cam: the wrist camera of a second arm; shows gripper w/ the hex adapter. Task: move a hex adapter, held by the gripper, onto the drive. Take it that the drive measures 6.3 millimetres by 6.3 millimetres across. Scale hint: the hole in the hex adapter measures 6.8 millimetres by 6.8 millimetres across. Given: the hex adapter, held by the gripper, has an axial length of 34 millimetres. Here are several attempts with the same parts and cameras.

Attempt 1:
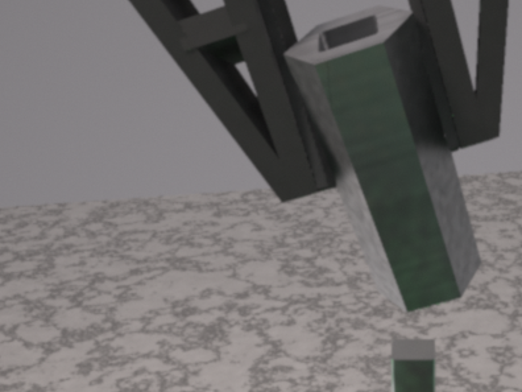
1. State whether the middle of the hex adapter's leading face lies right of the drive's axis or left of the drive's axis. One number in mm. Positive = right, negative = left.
2.4

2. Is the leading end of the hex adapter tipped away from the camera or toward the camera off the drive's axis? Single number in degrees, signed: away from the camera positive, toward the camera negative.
13

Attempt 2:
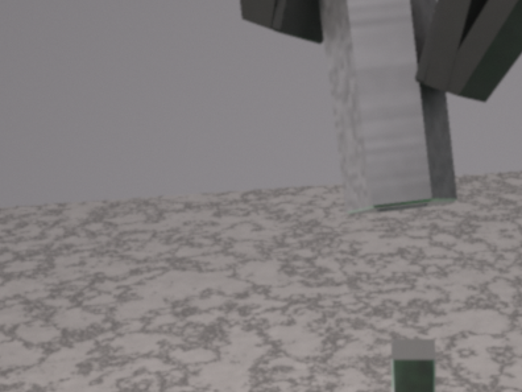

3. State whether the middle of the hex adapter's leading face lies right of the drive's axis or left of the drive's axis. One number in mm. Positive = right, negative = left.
-1.3

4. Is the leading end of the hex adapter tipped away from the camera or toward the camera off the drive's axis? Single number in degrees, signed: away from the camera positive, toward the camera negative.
-20

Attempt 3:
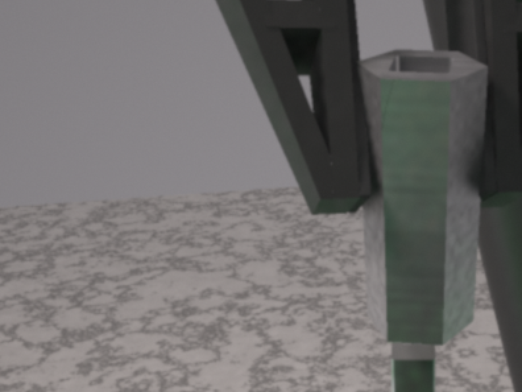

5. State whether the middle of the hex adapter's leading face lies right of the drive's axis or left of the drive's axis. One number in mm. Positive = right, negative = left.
1.0

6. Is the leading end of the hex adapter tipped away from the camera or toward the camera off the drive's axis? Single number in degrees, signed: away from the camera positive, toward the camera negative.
7

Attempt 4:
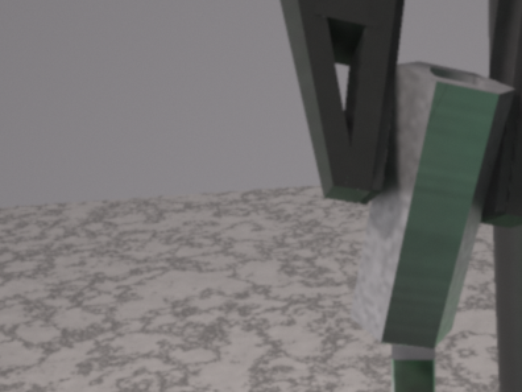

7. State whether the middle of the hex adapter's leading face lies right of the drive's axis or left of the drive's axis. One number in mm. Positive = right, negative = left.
-1.7

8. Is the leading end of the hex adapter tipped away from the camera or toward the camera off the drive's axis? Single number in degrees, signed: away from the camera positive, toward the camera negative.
1
